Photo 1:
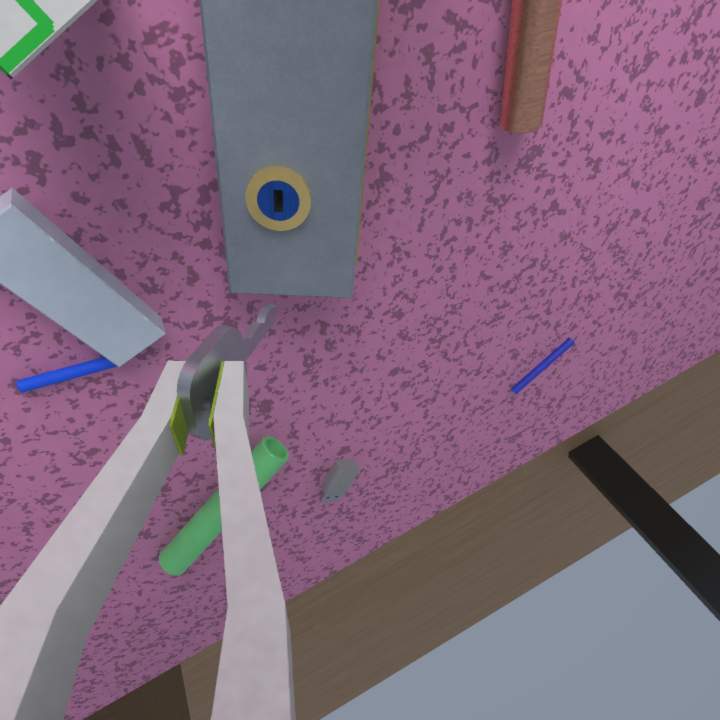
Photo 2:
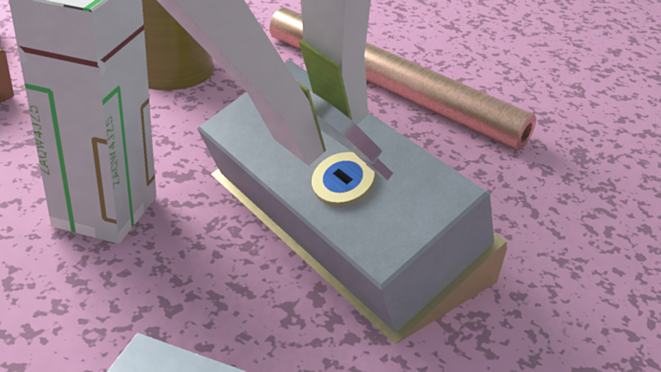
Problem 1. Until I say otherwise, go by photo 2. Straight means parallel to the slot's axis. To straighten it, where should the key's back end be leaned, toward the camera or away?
It should be leaned away from the camera.
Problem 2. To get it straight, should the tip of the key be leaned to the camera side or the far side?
Lean it 12° to the camera side.
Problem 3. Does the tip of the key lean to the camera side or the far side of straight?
It leans to the far side, by 12°.
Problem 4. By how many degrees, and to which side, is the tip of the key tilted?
17° to the right
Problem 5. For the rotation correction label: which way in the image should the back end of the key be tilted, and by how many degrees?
Right, 17°
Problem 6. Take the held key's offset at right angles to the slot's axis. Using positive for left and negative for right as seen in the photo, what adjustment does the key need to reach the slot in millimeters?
+12 mm
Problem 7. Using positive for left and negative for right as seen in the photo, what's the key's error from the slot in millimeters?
-12 mm
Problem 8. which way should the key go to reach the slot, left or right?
left
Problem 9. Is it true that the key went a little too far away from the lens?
No
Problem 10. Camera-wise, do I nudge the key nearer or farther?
farther
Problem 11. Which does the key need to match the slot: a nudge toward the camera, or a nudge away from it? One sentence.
It needs a nudge away from the camera.
